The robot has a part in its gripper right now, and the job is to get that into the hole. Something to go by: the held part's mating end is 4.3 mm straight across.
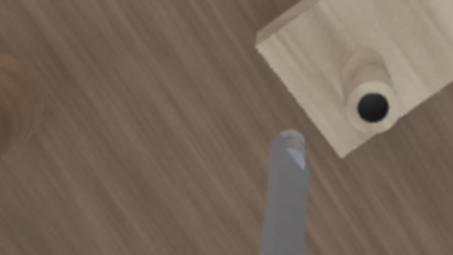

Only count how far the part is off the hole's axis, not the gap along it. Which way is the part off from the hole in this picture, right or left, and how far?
Left, 13 mm
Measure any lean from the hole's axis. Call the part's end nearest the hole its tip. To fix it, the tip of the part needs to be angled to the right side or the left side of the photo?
It needs to be angled to the left side.
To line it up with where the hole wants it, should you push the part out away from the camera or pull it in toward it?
Pull in
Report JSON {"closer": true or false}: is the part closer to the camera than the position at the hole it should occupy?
{"closer": false}
